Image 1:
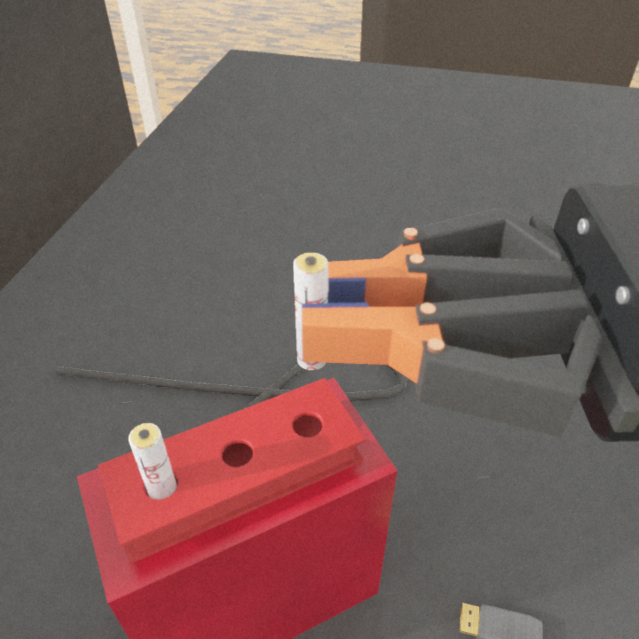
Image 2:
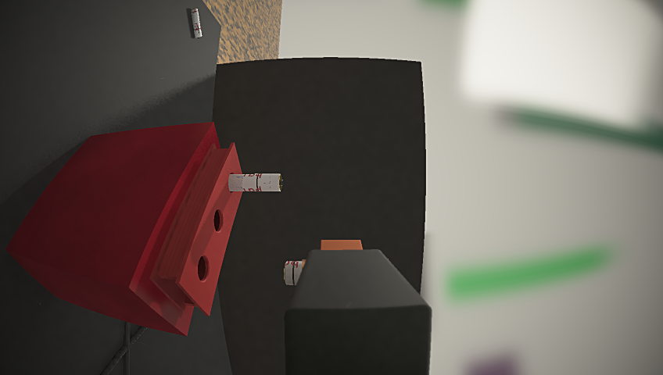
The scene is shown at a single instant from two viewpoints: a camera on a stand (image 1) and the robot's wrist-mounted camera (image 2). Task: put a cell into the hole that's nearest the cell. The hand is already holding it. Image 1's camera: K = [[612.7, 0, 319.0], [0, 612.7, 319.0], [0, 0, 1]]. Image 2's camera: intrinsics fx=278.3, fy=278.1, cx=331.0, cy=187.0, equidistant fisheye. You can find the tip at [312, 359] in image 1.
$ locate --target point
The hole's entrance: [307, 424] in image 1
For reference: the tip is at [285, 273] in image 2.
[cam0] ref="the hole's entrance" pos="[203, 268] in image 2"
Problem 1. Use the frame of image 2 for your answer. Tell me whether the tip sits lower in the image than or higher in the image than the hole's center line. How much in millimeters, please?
higher, 0.4 mm
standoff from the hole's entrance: 40.6 mm
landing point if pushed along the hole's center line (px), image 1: [313, 428]
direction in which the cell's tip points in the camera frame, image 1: [0.00, 0.72, 0.69]
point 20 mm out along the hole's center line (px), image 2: [242, 271]
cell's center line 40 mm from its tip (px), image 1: [310, 272]
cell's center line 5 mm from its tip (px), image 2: [297, 273]
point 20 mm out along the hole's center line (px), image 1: [306, 392]
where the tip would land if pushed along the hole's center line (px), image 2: [201, 267]
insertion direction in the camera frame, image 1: [0.00, 0.72, 0.69]

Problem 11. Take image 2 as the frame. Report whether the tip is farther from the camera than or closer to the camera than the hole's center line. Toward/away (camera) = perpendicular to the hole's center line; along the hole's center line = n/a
closer

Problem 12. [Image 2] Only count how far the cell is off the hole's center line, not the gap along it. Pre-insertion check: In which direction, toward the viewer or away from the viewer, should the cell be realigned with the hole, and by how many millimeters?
Away from the viewer, 3.0 mm
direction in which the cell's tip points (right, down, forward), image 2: [-1.00, 0.00, 0.00]
